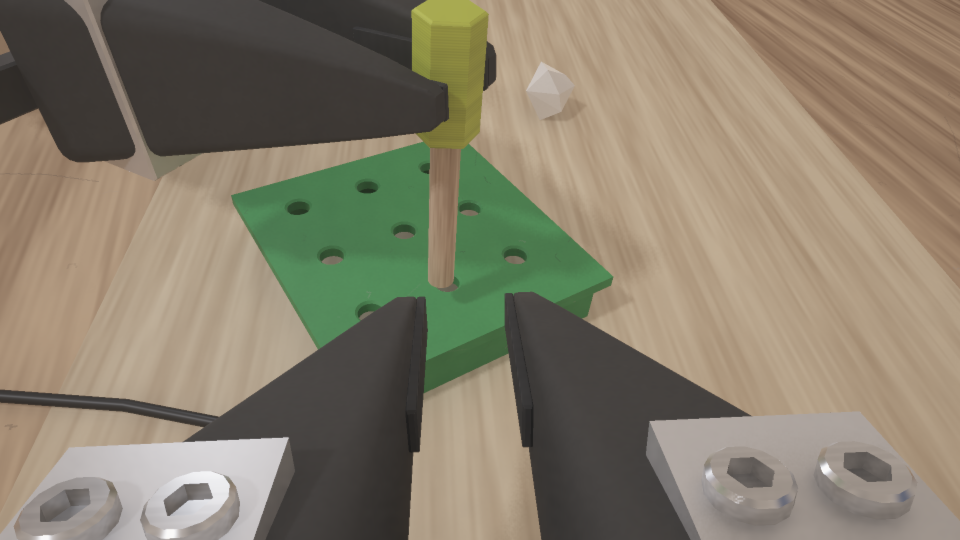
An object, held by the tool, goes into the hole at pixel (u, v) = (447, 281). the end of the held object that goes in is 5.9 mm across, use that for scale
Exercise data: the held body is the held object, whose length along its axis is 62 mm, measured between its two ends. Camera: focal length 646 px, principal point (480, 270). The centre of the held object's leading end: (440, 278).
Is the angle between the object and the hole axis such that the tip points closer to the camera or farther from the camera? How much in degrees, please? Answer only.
0.0°
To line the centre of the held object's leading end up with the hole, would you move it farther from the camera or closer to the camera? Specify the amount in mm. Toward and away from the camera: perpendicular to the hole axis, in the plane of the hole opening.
8.1 mm farther
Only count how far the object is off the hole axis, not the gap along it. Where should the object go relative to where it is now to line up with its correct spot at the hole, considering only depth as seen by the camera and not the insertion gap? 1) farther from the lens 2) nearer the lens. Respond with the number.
1
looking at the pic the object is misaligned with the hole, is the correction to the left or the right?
to the right
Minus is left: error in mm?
-1.5 mm
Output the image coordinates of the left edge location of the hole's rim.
(434, 280)
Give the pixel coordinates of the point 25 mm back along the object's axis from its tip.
(444, 190)
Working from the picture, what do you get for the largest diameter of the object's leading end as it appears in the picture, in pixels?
26
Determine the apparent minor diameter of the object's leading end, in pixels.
18
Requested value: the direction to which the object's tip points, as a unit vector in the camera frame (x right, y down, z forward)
[-0.07, 0.73, 0.68]
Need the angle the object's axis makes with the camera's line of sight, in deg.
45.8
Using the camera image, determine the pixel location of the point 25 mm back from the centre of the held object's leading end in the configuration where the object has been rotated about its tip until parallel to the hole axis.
(444, 190)
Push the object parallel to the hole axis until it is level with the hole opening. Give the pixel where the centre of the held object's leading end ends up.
(439, 304)
